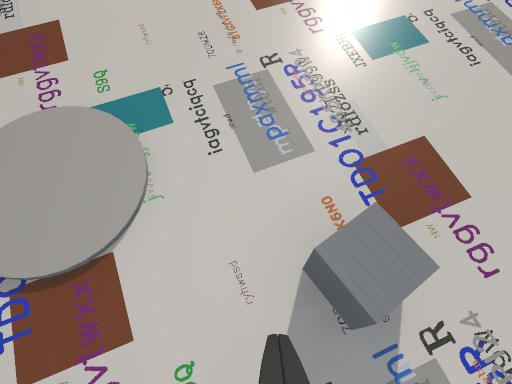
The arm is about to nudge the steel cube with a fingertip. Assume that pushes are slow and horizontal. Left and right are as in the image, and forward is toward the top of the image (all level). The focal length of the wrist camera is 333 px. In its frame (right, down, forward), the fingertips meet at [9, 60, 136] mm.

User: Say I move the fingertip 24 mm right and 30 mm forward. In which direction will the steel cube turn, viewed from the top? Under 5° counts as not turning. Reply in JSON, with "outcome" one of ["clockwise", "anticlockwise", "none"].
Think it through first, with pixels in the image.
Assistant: The push goes from [277, 339] to [328, 266].
In the image, it goes mostly up.
The center of mass is at [363, 268].
The push's line passes left of the center of mass.
Pushing up, left of the center of mass, turns it clockwise.
Answer: {"outcome": "clockwise"}

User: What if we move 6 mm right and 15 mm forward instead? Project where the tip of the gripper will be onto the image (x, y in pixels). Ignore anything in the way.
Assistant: [291, 301]
